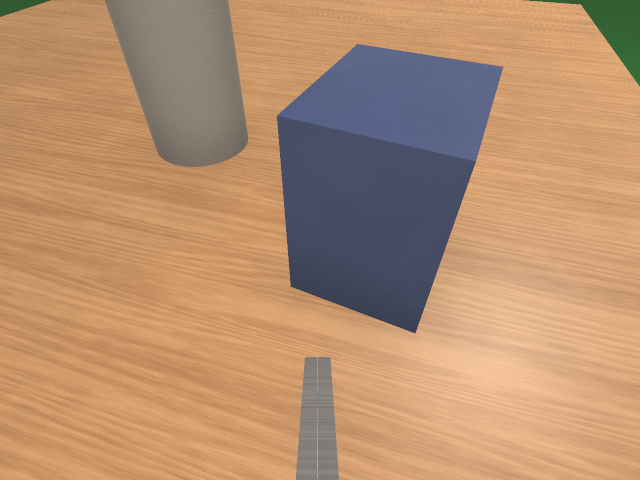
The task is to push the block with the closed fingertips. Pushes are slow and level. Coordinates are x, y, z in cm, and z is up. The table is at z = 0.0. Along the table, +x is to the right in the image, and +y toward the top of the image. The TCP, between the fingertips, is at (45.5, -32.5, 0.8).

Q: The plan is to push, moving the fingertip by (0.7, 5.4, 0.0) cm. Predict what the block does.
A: It slides, and turns clockwise by about 10° (seen from above).

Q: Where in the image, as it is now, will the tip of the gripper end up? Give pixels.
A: (332, 268)

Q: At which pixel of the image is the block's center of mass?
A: (386, 187)

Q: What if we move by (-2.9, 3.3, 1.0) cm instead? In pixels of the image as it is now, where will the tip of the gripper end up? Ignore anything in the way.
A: (252, 289)
